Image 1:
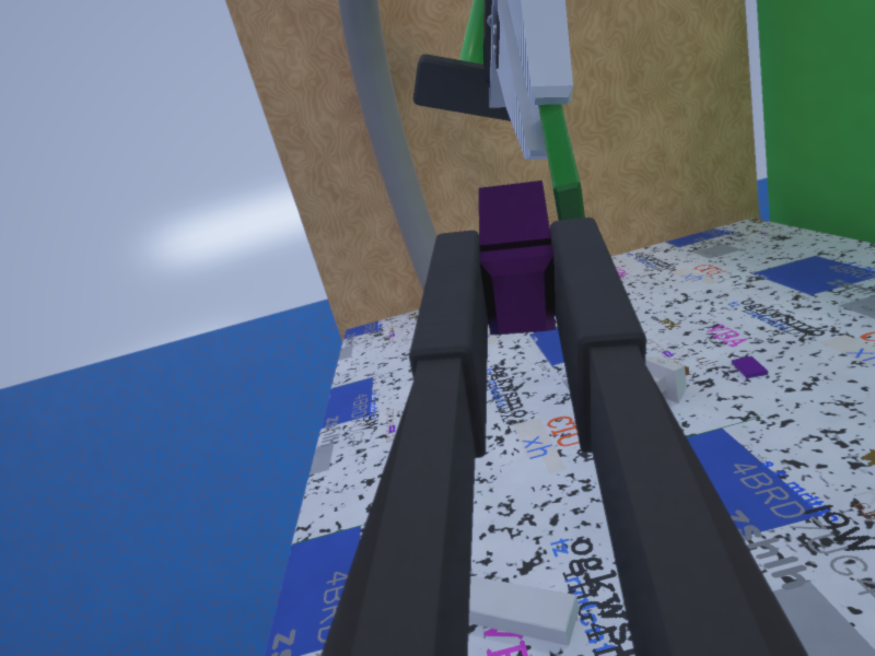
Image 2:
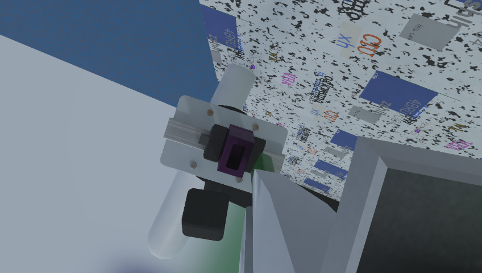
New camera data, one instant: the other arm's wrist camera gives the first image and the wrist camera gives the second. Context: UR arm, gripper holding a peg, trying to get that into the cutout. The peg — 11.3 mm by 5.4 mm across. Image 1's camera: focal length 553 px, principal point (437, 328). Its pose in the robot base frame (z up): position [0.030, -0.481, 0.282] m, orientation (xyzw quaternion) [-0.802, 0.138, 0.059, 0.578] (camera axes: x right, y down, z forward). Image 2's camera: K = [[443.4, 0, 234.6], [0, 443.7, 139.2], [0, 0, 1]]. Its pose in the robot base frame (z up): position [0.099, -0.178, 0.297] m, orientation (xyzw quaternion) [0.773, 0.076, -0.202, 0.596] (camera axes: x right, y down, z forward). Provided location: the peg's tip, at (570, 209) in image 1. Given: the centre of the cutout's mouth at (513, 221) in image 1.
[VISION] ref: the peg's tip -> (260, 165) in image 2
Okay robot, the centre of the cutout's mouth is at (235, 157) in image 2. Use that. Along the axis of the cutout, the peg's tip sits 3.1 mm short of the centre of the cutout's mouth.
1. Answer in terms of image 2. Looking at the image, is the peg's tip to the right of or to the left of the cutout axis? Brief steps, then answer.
Tip at (260, 165), cutout at (235, 157)
Gap along the axis ≈ 3.1 mm
Pushed straight in, it lands at (260, 163)
Its miss has a component of 24.6 px right
Scale that way ≈ 2.21 px/mm
Offset = 24.6 / 2.21 = 11.1 mm
Answer: Right

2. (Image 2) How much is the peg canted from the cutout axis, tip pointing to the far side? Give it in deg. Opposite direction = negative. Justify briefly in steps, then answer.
Tip at (260, 165)
10 mm back along its center line: (262, 172)
If it were straight, that would be at (262, 172)
The difference has a component of 0.0 px to the near side
At about 2.23 px/mm, that's 0.0 / 2.23 = 0.0 mm
Its tail end leans asin(0.0 / 10) = 0° that way
Answer: 0

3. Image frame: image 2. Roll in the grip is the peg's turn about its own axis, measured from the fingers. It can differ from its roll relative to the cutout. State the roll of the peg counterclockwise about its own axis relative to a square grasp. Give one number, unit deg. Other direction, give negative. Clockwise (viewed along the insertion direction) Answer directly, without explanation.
-14

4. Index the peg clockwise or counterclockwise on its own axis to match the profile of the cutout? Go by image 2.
Counterclockwise

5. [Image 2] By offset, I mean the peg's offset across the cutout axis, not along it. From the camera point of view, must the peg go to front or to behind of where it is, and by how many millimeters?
To front, 3.5 mm

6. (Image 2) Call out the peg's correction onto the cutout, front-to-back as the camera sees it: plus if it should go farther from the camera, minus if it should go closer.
-3.5 mm

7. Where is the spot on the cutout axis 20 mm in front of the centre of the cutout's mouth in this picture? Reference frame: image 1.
(508, 168)

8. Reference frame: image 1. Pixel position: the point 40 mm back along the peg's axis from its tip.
(551, 117)

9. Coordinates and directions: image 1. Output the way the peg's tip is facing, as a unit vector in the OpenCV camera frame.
[-0.04, 0.73, -0.68]

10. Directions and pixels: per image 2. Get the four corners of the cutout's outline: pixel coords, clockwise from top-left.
(233, 143), (245, 147), (237, 170), (225, 166)

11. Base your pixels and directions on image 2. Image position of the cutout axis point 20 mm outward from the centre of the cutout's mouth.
(235, 171)

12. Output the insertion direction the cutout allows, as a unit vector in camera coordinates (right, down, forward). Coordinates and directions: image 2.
[0.01, -0.26, 0.97]

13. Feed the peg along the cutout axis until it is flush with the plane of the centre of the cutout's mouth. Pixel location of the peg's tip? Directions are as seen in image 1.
(572, 218)
